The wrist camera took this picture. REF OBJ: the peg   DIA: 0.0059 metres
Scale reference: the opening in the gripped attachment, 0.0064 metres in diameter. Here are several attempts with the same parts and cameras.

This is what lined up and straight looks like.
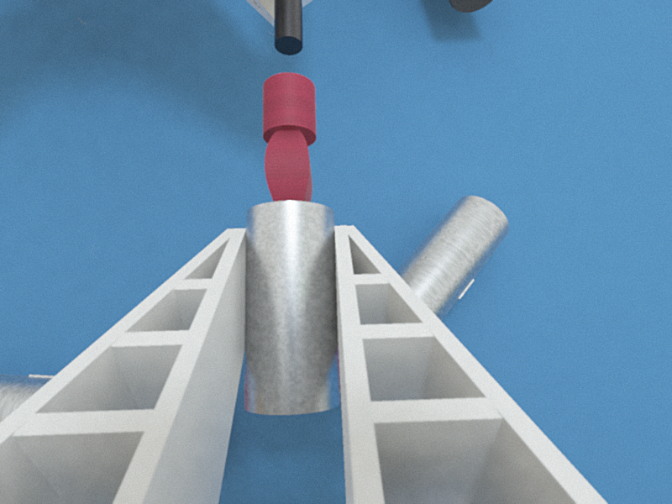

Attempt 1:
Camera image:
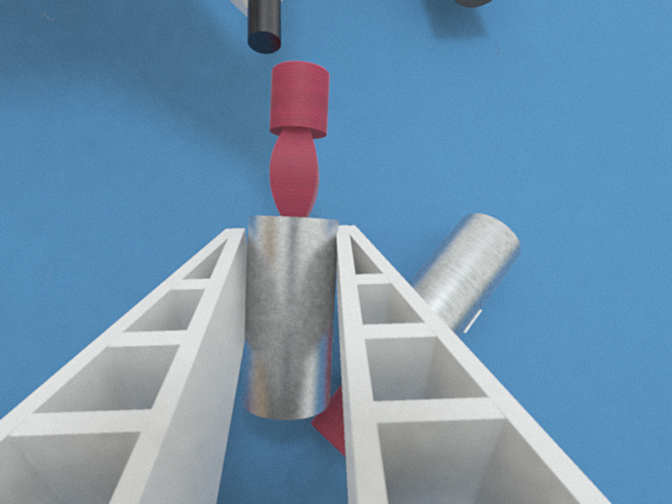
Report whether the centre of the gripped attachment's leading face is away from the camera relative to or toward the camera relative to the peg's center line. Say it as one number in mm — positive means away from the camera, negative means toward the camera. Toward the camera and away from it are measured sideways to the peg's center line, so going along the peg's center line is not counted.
3.0
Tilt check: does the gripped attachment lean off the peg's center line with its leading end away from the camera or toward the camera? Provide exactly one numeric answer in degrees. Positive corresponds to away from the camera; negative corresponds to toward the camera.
-14
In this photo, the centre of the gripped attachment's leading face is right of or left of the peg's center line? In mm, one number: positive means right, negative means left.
6.5
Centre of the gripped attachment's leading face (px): (301, 72)
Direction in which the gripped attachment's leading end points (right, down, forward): [0.05, -1.00, -0.06]

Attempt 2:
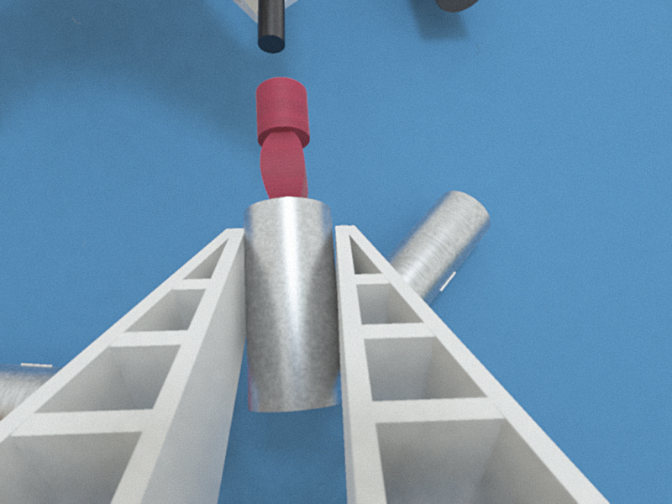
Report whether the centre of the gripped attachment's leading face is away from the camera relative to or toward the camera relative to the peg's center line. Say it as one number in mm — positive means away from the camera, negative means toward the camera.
-0.6
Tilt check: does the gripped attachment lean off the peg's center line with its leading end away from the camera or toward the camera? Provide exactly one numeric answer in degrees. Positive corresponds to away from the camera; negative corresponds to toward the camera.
4
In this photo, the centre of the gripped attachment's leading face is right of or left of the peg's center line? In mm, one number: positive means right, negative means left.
2.0
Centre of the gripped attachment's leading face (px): (281, 92)
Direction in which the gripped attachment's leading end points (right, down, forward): [-0.08, -0.97, 0.24]

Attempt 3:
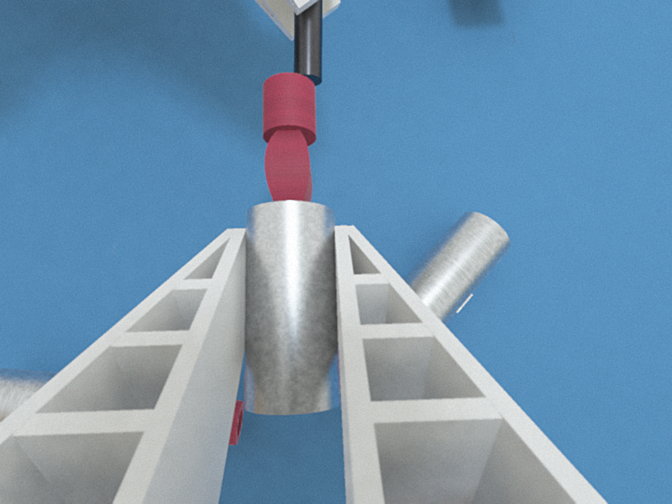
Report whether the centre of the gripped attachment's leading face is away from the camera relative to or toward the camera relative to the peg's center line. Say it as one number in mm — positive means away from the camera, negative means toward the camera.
-1.3
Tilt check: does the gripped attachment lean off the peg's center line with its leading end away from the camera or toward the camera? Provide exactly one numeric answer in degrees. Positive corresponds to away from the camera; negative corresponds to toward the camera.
9
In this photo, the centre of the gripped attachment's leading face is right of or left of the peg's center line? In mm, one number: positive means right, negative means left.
-3.8
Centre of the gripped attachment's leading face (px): (289, 87)
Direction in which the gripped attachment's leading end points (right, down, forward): [-0.03, -0.98, 0.18]

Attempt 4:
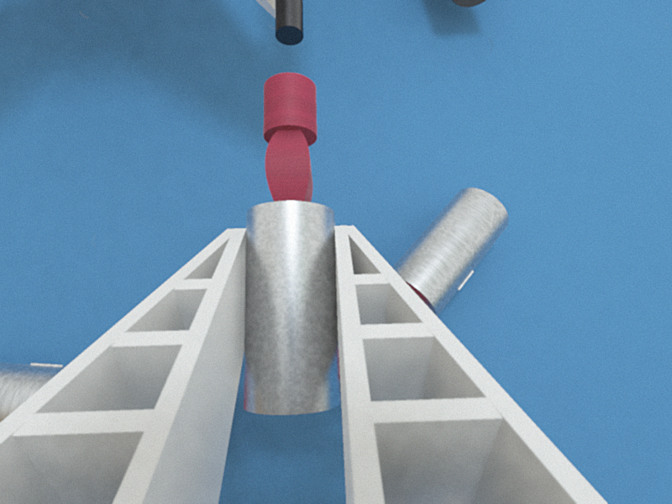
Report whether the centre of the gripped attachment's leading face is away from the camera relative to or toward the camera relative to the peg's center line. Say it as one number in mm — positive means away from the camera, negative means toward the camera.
0.0
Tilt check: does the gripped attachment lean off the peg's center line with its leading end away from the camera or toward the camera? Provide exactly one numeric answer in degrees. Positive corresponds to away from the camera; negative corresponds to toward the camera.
0
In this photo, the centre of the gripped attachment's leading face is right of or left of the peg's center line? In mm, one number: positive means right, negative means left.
0.0
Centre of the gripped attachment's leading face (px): (290, 87)
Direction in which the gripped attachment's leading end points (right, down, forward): [-0.03, -0.98, 0.18]

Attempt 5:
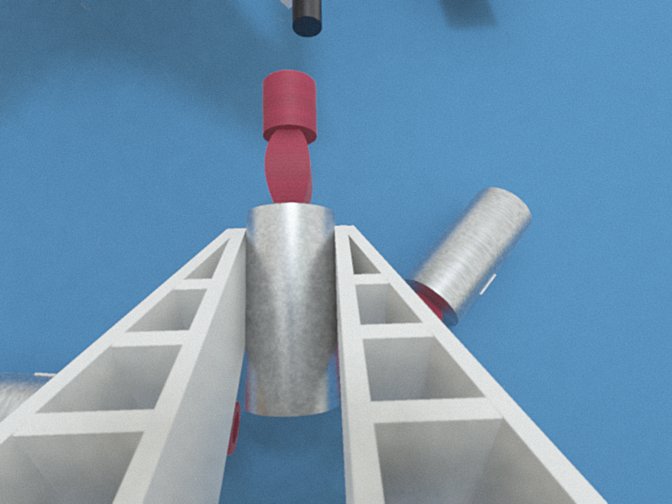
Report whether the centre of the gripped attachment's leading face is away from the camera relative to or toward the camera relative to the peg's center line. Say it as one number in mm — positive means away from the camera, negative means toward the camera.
3.6
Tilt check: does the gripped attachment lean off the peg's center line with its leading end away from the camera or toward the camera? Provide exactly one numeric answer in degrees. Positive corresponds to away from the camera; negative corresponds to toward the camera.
-2
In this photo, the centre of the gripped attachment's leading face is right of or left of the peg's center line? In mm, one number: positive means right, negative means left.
-3.7
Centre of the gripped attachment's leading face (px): (289, 84)
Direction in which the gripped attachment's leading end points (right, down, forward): [-0.03, -0.99, 0.14]

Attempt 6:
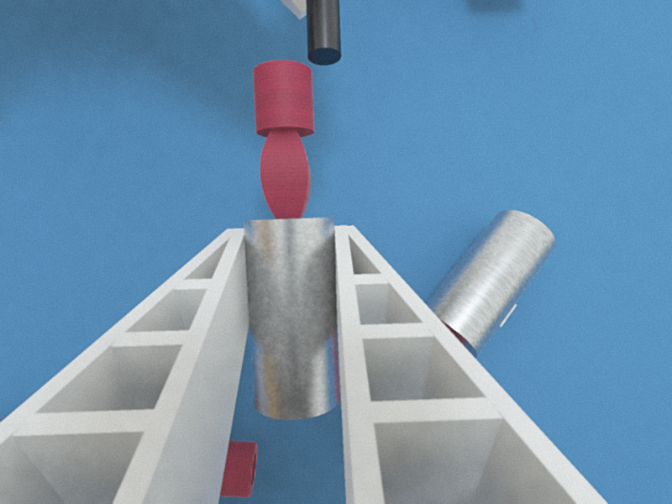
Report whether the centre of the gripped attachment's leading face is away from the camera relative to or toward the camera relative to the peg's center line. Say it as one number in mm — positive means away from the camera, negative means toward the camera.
3.0
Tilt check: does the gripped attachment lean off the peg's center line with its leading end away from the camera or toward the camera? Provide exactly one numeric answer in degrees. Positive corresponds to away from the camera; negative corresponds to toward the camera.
-8
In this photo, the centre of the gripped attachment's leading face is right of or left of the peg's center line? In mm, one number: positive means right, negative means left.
-7.5
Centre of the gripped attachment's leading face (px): (282, 70)
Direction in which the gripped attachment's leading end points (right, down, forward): [-0.04, -1.00, -0.09]
